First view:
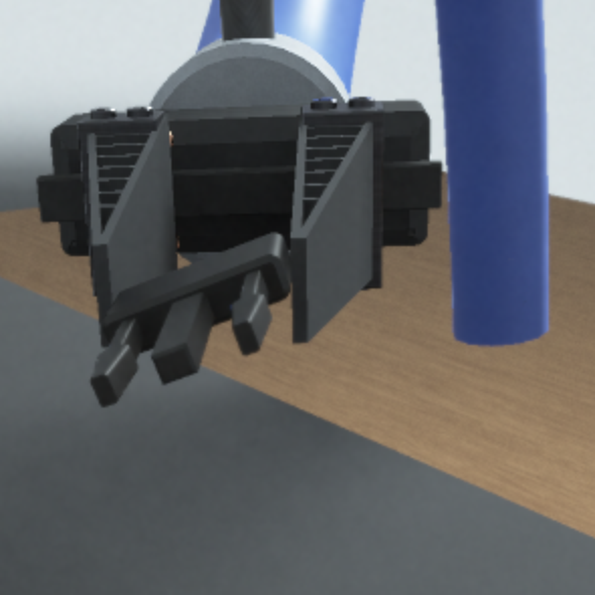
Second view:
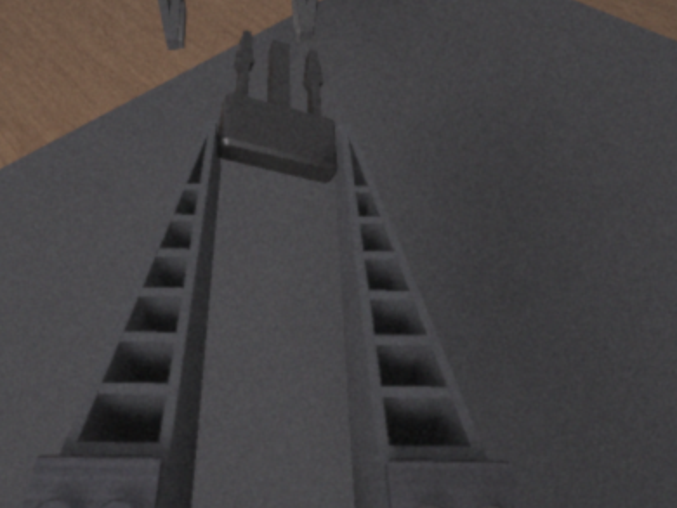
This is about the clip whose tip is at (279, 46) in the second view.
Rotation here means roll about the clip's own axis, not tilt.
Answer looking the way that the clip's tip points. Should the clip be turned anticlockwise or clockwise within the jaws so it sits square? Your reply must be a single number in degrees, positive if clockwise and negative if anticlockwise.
-19
